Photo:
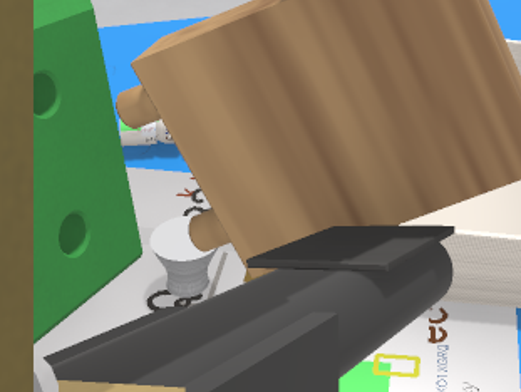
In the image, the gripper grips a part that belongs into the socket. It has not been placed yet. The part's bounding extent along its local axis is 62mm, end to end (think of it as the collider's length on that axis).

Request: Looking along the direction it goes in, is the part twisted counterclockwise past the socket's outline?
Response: Yes.
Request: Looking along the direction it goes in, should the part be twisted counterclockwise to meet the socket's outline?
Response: No.
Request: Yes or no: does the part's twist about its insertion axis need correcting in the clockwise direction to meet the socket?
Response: Yes
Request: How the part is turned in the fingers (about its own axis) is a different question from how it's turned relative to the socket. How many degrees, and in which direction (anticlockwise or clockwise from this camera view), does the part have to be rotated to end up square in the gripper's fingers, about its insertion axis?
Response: 22°, clockwise
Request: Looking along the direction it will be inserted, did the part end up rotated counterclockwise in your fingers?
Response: Yes
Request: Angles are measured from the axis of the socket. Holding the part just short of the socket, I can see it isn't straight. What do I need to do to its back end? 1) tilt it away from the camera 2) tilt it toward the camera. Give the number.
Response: 2
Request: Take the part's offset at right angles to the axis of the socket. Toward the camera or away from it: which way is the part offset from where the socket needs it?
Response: Away
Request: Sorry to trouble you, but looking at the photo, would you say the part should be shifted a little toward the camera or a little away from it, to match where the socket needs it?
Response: toward
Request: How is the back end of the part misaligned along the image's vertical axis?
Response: Tilted up
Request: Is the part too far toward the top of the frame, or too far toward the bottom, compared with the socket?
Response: Too far toward the bottom
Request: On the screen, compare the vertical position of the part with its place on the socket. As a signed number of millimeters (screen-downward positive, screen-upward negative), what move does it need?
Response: -1.4 mm
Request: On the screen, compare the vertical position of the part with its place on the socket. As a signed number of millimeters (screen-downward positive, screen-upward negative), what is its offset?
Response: +1.4 mm
